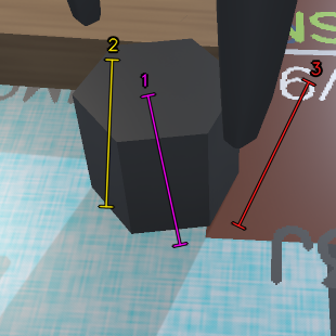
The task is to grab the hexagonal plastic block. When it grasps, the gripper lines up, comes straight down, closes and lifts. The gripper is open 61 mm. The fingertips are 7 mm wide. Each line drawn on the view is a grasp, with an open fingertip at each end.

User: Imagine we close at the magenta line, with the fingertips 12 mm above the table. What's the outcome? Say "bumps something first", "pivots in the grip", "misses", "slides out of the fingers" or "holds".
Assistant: holds
